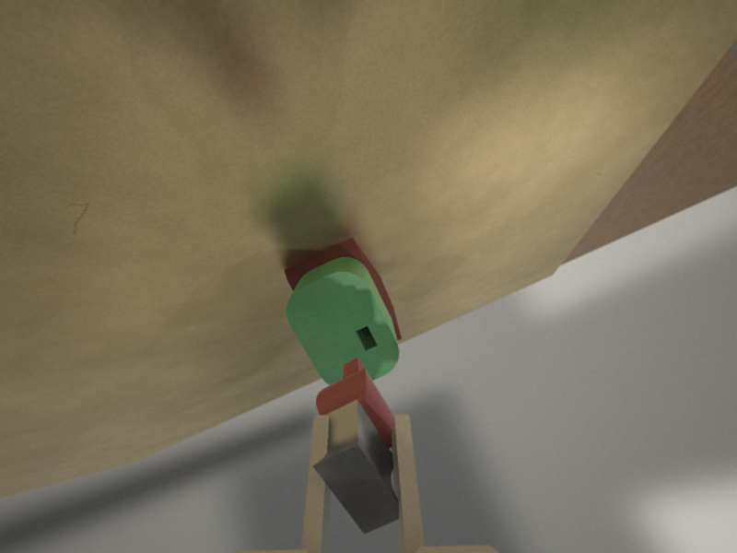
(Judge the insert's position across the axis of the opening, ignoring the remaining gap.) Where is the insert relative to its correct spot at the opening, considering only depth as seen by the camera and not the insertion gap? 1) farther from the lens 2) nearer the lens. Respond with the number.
2
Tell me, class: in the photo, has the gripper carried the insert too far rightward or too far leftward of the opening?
It has carried it too far leftward.
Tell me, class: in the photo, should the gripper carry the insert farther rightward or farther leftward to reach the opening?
It should carry it farther rightward.
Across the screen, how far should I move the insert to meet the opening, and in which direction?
3 mm to the right
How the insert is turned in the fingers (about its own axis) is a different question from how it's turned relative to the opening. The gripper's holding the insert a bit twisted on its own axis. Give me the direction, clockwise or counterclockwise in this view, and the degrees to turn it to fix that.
Clockwise, 28°
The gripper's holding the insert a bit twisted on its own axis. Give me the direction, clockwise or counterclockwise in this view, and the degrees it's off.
Counterclockwise, 28°
